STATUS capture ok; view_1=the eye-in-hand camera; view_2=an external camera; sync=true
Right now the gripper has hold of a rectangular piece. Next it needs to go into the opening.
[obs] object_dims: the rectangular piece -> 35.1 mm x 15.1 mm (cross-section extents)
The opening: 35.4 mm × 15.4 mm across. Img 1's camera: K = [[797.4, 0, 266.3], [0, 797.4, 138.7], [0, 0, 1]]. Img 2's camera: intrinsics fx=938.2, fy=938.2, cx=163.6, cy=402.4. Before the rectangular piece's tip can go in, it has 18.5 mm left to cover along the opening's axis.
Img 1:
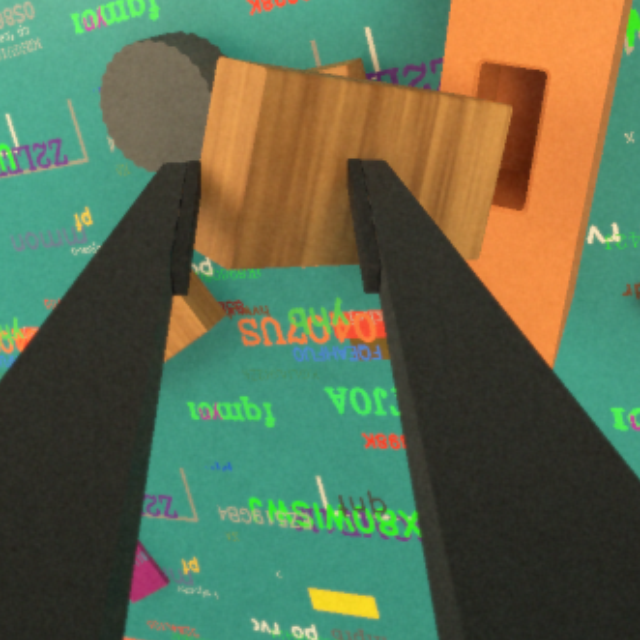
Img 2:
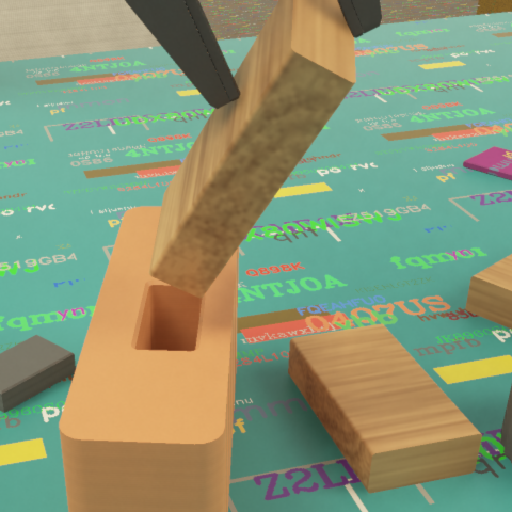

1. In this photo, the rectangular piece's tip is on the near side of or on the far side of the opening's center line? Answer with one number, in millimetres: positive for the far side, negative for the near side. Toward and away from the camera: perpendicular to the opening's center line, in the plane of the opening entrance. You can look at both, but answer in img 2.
4.2

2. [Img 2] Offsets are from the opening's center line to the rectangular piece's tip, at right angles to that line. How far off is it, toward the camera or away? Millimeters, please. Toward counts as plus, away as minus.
-4.2 mm

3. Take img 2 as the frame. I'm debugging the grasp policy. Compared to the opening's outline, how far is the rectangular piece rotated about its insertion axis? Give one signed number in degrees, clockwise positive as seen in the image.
-2°

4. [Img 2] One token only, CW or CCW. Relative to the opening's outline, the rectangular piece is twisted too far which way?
CCW

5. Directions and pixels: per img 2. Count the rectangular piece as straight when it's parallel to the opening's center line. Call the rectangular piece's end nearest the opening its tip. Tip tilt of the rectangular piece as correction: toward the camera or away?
As correction, the tip should be tilted 16° toward the camera.

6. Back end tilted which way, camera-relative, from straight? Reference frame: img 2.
Toward the camera.

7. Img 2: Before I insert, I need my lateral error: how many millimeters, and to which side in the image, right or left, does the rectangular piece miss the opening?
3.6 mm, right

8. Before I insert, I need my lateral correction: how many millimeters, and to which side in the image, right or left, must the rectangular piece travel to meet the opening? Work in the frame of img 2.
3.6 mm, left
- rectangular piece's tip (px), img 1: (468, 176)
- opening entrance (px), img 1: (502, 138)
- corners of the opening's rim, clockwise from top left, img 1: (480, 62), (547, 72), (523, 213), (460, 199)
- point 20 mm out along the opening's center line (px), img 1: (484, 161)
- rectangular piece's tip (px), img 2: (183, 242)
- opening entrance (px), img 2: (170, 313)
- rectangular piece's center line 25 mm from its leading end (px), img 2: (229, 171)
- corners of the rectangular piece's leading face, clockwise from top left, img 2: (164, 190), (214, 213), (202, 299), (148, 275)
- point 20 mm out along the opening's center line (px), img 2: (169, 245)
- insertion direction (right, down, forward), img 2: [0.03, 0.82, 0.58]
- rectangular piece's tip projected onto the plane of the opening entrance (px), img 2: (184, 305)
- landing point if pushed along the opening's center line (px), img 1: (486, 153)

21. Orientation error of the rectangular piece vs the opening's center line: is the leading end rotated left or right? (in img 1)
right

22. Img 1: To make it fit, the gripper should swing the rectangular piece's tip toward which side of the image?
Left

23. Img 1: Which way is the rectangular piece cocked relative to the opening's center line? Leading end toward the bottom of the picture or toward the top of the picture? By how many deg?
down, 14°

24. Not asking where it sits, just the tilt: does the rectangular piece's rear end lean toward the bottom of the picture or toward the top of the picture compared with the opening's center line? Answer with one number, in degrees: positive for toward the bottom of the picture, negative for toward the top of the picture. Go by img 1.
-14
